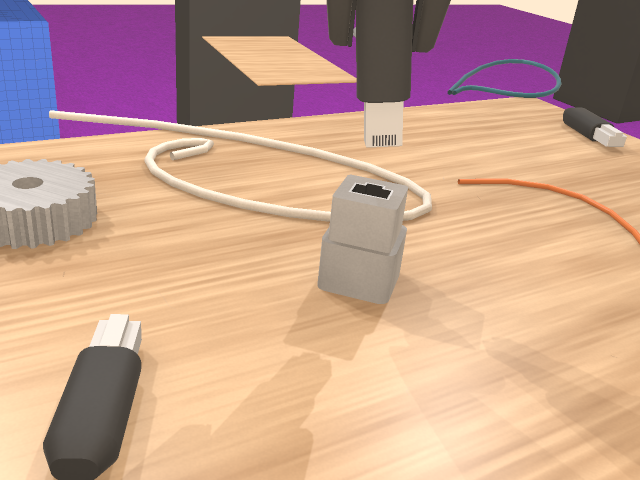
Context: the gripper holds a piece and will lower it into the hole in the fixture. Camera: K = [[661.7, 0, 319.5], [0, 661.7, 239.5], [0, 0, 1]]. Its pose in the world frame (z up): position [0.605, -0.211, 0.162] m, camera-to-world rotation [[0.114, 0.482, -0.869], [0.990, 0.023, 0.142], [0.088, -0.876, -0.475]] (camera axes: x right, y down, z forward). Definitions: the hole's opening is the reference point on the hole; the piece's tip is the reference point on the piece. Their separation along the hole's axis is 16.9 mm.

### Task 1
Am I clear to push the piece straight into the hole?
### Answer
Not yet. Swing the piece's tail end 7.1° to the right, pivoting on its bottom. Turn it 19.6° clockwise, as seen from its tail end. Shift the piece 2 mm to the left. Then push it straight in.

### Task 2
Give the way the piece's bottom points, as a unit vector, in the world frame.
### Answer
[0.05, 0.12, -0.99]

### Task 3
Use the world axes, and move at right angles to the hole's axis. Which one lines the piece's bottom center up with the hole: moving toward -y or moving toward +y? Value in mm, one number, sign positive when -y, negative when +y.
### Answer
2

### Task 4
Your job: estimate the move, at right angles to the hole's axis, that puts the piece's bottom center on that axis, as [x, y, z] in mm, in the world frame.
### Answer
[-0.1, -1.6, 0.0]

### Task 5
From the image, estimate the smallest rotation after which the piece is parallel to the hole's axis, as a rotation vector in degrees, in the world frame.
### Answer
[-7, 3, 0]

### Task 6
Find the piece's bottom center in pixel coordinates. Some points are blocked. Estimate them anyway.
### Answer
(382, 143)

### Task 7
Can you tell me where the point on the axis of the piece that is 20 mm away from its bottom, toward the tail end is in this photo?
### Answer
(383, 82)

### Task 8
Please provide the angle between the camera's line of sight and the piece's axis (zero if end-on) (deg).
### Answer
71.7

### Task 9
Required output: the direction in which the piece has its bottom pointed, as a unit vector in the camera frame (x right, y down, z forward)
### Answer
[0.03, 0.89, 0.45]

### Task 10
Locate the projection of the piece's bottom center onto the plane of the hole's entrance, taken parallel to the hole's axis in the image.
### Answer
(376, 191)

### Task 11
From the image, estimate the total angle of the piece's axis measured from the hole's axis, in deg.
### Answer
7.2
